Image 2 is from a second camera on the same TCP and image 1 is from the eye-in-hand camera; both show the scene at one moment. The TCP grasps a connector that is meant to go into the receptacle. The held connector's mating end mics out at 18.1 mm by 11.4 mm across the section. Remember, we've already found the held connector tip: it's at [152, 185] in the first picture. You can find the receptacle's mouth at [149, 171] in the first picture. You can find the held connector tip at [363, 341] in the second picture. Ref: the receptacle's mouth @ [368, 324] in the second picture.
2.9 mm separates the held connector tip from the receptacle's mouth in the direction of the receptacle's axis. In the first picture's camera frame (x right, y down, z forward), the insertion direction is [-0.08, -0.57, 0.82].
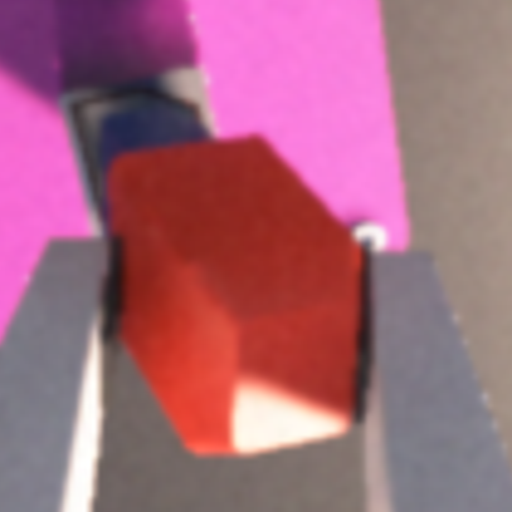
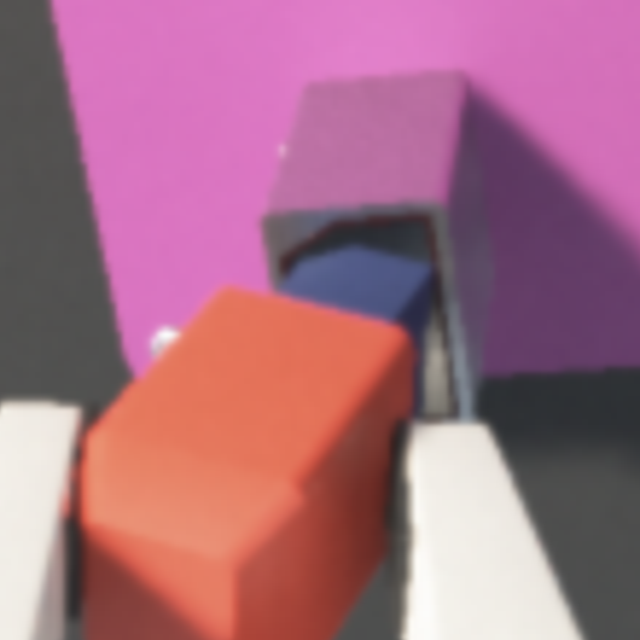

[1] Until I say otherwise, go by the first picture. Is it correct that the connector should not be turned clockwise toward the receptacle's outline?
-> Yes
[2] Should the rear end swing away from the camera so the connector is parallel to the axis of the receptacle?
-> Yes
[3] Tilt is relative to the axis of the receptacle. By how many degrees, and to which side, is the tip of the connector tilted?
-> 16° to the left
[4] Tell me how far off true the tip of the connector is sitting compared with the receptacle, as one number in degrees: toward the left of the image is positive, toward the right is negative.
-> 16°
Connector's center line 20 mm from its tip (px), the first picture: [219, 274]
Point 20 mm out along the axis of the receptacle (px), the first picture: [162, 275]
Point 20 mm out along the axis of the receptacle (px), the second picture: [340, 449]
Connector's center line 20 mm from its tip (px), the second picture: [266, 471]
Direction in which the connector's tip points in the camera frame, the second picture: [0.41, -0.50, 0.76]
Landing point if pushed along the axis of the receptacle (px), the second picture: [366, 324]
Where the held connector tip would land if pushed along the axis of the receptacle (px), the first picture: [150, 170]
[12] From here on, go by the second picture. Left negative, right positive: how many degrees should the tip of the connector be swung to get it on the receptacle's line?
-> -15°
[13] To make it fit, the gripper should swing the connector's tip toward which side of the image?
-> Left
